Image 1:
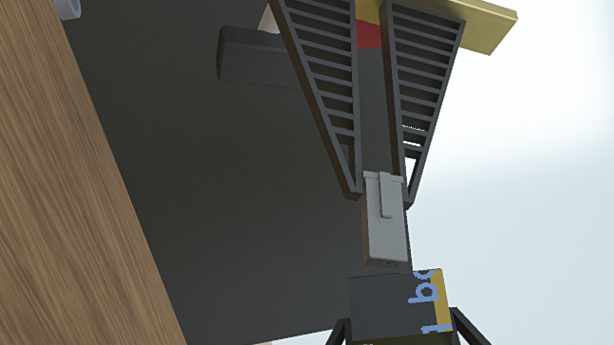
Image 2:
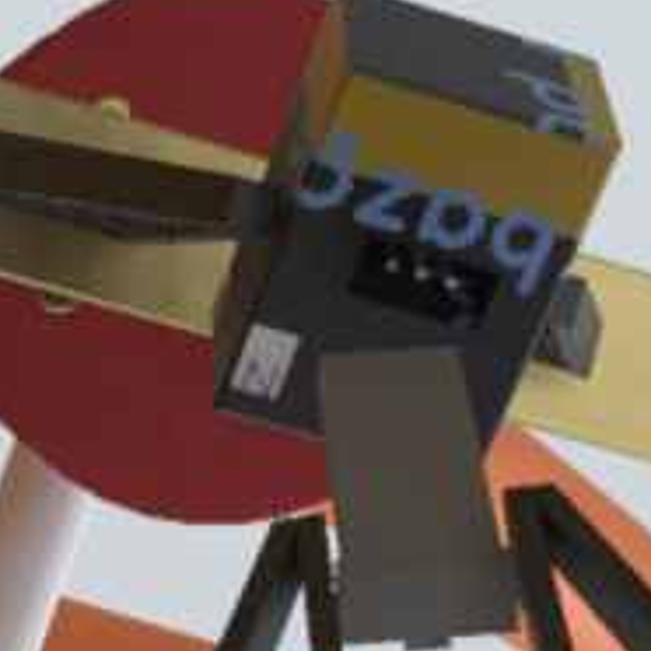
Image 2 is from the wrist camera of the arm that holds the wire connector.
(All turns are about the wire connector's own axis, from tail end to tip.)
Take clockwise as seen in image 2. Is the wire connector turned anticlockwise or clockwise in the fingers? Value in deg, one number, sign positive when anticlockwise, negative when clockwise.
-4
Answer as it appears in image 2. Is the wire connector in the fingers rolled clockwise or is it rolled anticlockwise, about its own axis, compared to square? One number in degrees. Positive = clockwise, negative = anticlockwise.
4
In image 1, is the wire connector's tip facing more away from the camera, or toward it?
Toward
